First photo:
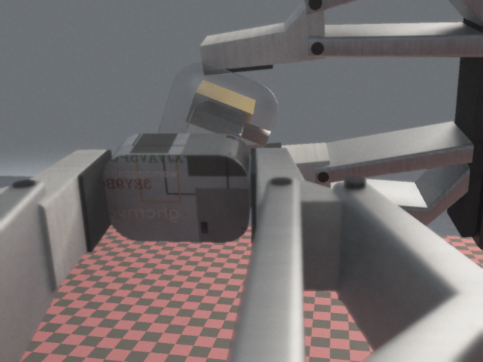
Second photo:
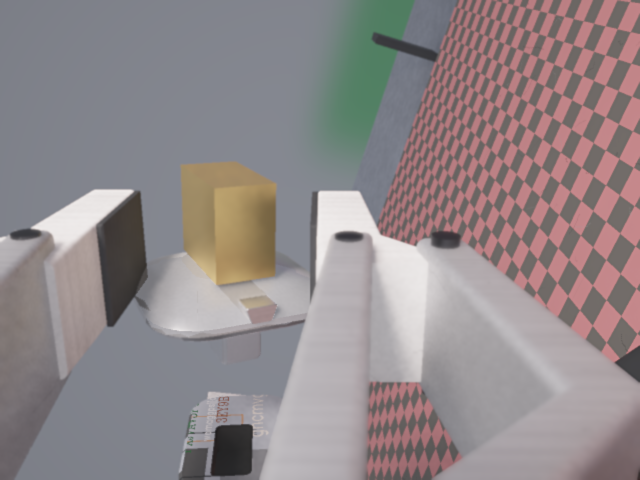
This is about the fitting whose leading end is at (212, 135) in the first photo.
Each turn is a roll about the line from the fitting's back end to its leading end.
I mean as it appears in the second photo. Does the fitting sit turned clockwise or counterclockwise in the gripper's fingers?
counterclockwise
